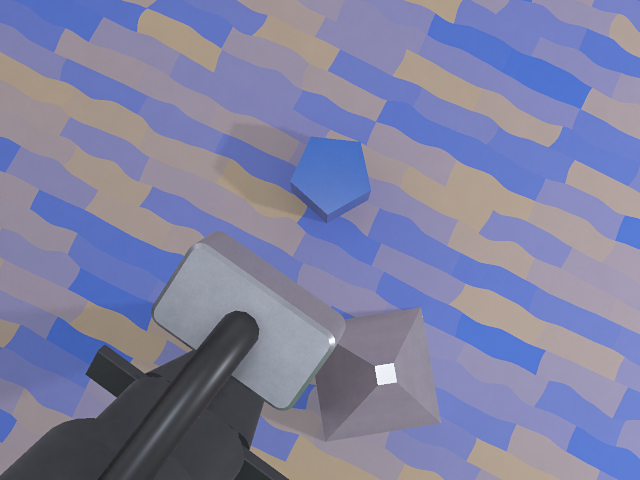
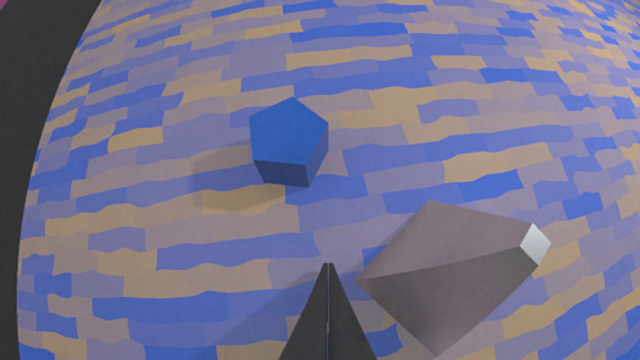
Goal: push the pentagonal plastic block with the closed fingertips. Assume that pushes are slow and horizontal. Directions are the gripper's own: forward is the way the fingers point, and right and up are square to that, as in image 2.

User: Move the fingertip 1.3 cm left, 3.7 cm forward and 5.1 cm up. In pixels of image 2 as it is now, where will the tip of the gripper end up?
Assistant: (304, 149)

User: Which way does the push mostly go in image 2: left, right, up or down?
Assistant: up

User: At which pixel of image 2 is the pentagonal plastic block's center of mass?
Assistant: (288, 144)

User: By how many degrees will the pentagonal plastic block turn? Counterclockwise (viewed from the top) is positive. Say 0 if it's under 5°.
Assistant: 26
